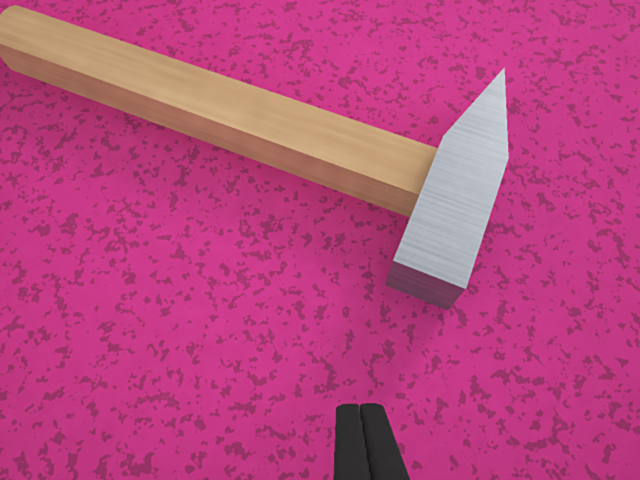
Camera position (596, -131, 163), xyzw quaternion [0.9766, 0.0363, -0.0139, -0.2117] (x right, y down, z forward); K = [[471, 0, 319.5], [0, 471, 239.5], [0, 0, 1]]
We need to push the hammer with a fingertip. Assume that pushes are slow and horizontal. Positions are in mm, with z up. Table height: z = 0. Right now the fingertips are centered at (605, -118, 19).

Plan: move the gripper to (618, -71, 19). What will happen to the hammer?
It slides along with almost no turn.

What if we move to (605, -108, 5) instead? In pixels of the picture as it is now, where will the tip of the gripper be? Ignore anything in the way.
(358, 379)

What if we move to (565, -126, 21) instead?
(215, 425)
